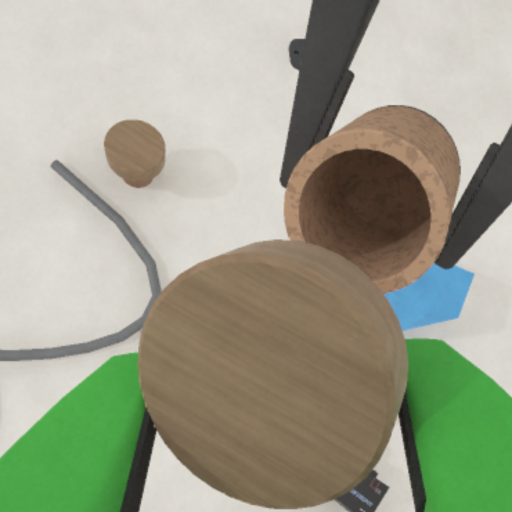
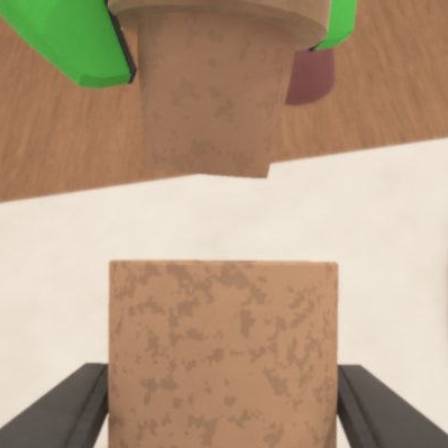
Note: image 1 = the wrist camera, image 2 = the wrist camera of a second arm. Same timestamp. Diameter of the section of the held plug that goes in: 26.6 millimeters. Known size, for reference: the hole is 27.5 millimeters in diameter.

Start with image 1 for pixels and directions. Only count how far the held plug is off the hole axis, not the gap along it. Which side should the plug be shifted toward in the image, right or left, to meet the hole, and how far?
Right, 2.8 mm

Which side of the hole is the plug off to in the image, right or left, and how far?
Left, 2.8 mm

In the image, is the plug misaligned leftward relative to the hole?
Yes

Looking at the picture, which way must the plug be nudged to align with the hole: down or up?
Up

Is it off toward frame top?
No

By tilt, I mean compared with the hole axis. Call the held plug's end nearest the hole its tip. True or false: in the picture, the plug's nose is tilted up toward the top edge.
False

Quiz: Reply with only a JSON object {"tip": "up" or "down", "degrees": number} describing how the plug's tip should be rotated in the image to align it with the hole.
{"tip": "up", "degrees": 11}
